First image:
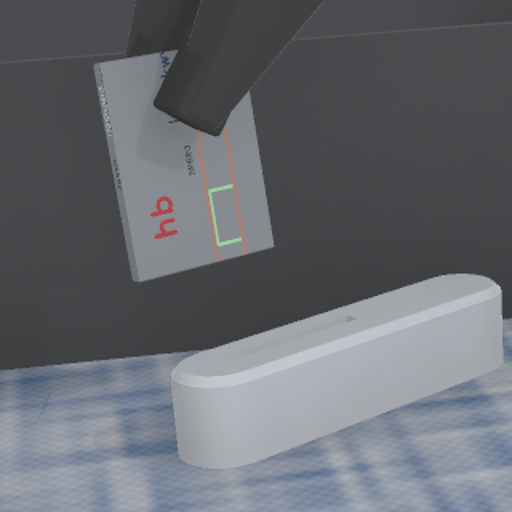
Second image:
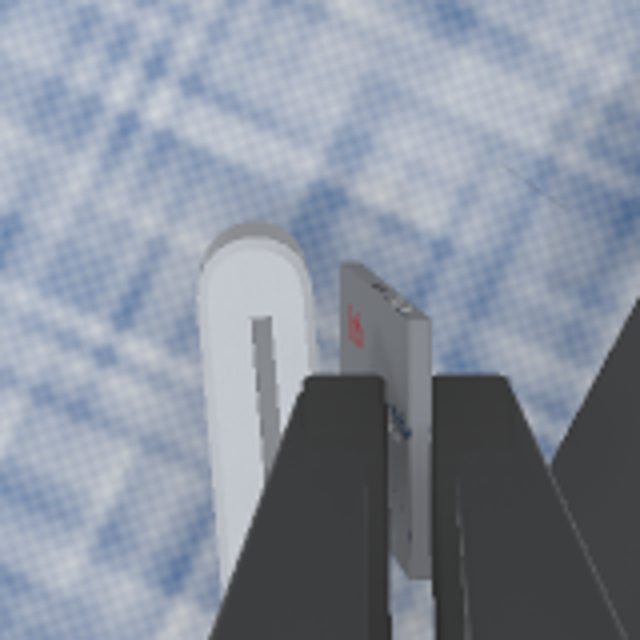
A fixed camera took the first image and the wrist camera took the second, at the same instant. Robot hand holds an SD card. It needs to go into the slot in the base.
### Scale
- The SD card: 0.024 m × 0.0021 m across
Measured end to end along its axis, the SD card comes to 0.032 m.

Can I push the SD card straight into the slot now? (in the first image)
Not yet. Swing the SD card's back end 5 deg to the right and 6 deg toward the viewer, pivoting on its leading end. Turn it 5 deg anticlockwise, as seen from its back end. Shift the SD card 12 mm to the right and 3 mm toward the viewer. Then push it straight in.
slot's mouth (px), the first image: [293, 336]
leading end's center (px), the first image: [205, 264]
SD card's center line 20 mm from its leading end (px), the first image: [182, 132]
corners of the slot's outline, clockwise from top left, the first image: [225, 355], [347, 315], [358, 318], [235, 359]
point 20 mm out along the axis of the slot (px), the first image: [284, 209]
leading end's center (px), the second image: [349, 365]
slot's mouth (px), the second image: [269, 415]
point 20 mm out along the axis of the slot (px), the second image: [272, 470]
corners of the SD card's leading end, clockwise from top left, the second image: [340, 261], [358, 260], [358, 468], [340, 470]
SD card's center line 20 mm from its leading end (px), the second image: [390, 414]
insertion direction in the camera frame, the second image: [-0.08, -0.02, 1.00]
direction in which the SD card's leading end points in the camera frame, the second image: [-0.21, -0.01, 0.98]
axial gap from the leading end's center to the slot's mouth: 12 mm
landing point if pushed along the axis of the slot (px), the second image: [342, 340]
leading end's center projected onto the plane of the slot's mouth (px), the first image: [212, 337]
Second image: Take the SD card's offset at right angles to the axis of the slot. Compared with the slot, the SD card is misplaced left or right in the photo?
Right
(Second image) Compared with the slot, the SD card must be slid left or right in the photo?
Left
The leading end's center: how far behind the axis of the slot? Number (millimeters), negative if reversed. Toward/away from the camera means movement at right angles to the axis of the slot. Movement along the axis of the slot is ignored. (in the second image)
-8
